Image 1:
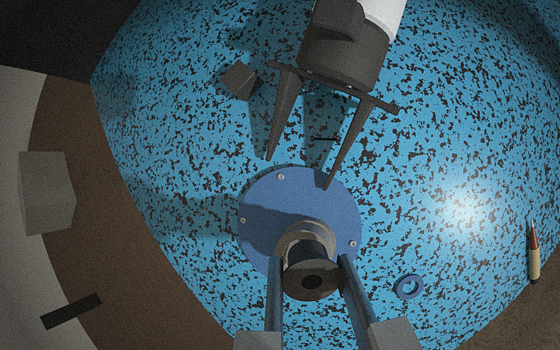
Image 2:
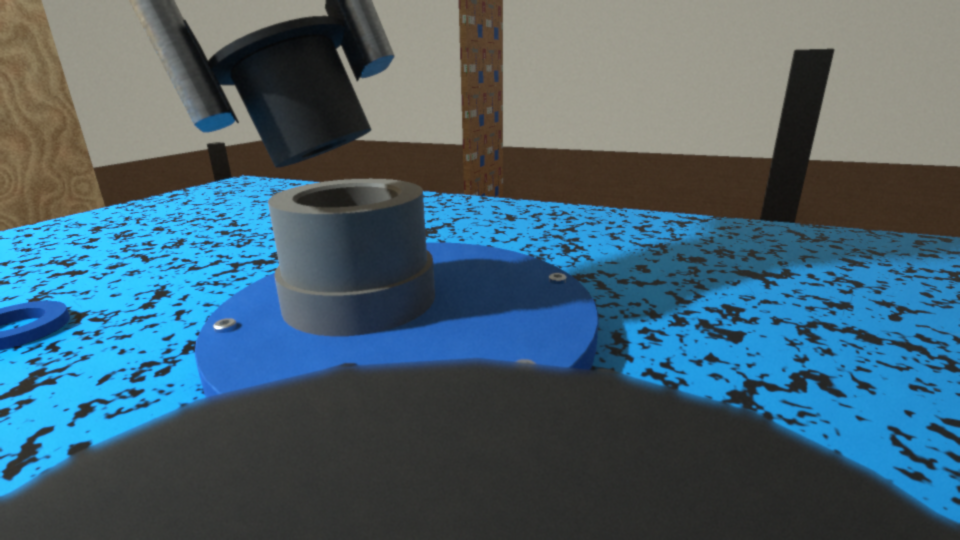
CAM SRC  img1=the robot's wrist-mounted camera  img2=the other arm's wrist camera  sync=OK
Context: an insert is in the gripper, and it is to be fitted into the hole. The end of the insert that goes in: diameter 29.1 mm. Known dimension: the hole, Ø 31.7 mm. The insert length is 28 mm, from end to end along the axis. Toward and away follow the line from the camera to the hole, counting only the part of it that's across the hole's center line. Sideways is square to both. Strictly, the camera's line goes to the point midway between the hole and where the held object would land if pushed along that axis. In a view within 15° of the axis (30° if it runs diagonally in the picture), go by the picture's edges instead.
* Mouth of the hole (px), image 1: x=302, y=257
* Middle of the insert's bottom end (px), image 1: x=307, y=255
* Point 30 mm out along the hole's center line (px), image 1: x=293, y=273
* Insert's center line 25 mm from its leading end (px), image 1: x=311, y=278
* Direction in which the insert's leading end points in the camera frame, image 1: [0.00, -0.29, 0.96]
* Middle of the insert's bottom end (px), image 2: x=324, y=148
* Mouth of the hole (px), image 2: x=348, y=193
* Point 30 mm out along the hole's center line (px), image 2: x=336, y=94
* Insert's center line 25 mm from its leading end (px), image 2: x=284, y=61
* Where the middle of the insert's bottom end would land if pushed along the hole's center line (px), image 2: x=331, y=202
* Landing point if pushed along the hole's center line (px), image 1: x=310, y=248
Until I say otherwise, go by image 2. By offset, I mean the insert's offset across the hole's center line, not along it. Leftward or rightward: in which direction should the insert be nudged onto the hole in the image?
Rightward
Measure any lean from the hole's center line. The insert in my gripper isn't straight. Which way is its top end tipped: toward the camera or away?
Away from the camera.
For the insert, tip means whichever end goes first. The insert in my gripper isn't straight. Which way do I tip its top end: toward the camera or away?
Toward the camera.
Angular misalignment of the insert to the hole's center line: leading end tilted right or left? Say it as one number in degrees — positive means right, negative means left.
18
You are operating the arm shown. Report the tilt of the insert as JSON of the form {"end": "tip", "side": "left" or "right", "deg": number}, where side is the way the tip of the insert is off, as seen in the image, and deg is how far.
{"end": "tip", "side": "right", "deg": 18}
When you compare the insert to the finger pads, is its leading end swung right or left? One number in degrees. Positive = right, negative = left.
0
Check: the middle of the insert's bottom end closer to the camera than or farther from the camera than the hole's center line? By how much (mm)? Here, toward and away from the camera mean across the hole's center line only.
Closer, 10 mm
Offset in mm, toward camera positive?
10 mm
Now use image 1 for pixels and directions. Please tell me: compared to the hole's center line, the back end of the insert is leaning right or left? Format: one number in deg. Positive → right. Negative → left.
20
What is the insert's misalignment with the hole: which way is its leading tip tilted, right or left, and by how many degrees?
Left, 20 degrees
